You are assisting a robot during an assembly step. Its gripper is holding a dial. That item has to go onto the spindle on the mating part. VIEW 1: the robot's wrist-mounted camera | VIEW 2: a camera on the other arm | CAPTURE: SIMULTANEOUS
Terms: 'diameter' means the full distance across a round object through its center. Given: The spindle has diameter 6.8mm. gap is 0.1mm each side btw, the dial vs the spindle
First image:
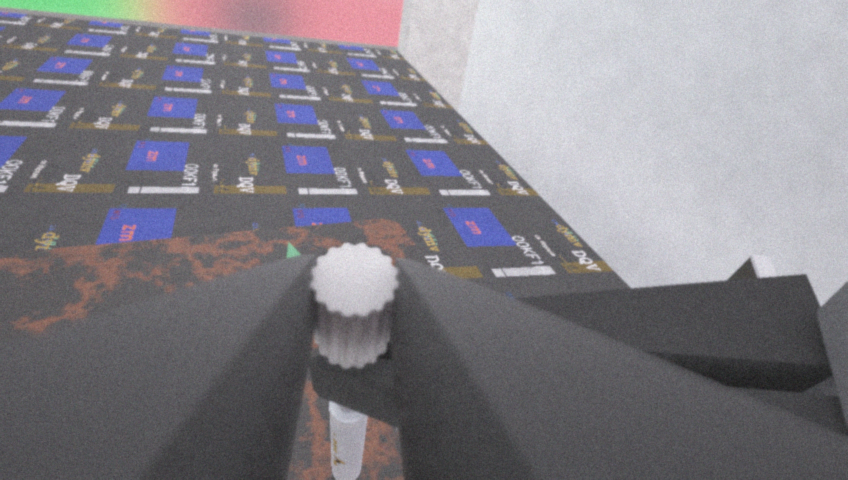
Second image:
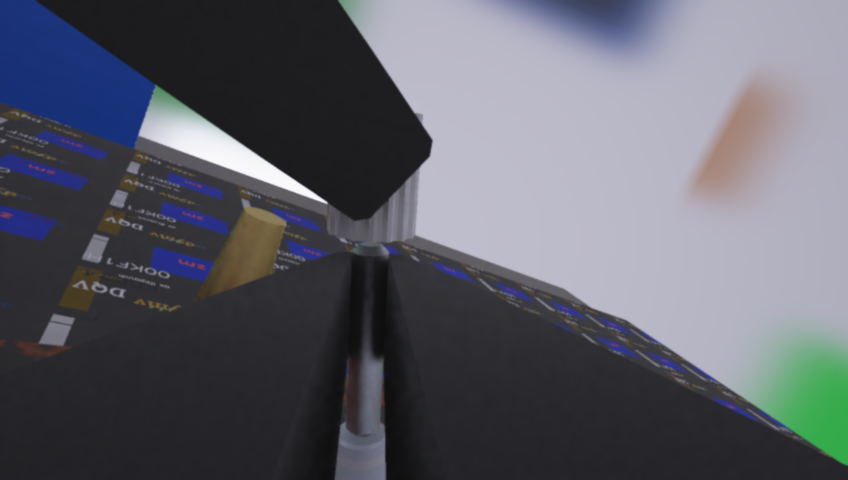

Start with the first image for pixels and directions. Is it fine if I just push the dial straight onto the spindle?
Yes. It's lined up and straight, so slide it straight on.
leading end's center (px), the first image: [352, 333]
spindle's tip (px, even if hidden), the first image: [352, 338]
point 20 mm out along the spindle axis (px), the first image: [354, 288]
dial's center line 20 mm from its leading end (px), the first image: [354, 282]
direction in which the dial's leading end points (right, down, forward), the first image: [-0.13, 0.61, 0.78]
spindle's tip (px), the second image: [370, 244]
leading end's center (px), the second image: [371, 232]
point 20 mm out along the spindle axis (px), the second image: [376, 132]
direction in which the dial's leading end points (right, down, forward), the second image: [-0.07, 0.97, 0.22]
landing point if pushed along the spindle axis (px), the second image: [370, 244]
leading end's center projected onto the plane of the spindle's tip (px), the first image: [352, 338]

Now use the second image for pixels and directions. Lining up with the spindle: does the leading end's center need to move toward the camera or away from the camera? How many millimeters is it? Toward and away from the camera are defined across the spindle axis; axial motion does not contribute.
0.0 mm
